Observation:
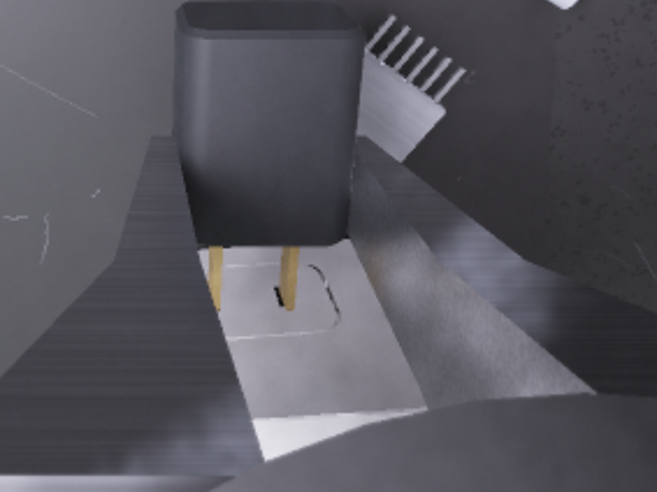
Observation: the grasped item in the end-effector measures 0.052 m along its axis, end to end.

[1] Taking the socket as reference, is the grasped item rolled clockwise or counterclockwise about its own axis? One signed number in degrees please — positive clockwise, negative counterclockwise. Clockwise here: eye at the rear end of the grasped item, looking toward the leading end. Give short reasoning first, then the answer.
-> Across its leading end, its midline runs from [209, 301] to [290, 301]
Matched to the socket, that would run from [209, 301] to [290, 301]
So it's rolled about 0°
=> 0

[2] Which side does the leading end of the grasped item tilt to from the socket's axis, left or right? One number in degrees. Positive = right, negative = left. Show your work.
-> Leading end at [250, 301]
50 mm back along its center line: [266, 24]
If it were straight, that would be at [236, 23]
The difference has a component of 29.6 px right
At about 6.46 px/mm, that's 29.6 / 6.46 = 4.6 mm
Its rear end leans asin(4.6 / 50) = 5° that way, so its leading end points left
=> -5

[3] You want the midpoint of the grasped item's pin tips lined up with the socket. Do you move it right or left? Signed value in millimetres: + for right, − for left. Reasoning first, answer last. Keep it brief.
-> Leading end at [250, 301], socket at [247, 298]
Gap along the axis ≈ 4.1 mm
Pushed straight in, it lands at [251, 321]
Its miss has a component of 2.3 px right
Scale that way ≈ 5.63 px/mm
Offset = 2.3 / 5.63 = 0.4 mm
=> -0.4

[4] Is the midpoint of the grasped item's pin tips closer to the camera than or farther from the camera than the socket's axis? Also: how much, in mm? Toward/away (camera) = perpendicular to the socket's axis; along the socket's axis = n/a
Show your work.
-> Leading end at [250, 301], socket at [247, 298]
Gap along the axis ≈ 4.1 mm
Pushed straight in, it lands at [251, 321]
Its miss has a component of 22.9 px closer to the camera
Scale that way ≈ 3.1 px/mm
Offset = 22.9 / 3.1 = 7.4 mm
=> Closer, 7.4 mm

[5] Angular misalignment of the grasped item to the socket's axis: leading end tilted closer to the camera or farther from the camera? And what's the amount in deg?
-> Farther, 1°
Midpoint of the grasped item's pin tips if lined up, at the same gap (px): [246, 279]
